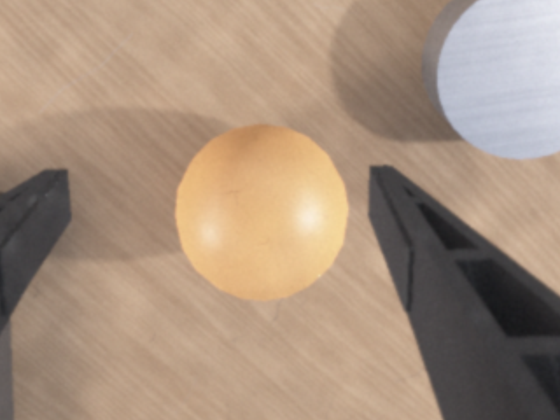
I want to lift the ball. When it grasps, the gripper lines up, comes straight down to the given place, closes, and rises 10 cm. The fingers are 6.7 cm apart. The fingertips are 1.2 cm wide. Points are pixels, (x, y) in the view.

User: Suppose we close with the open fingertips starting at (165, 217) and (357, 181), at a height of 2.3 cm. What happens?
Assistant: It's held firmly, and lifts cleanly.
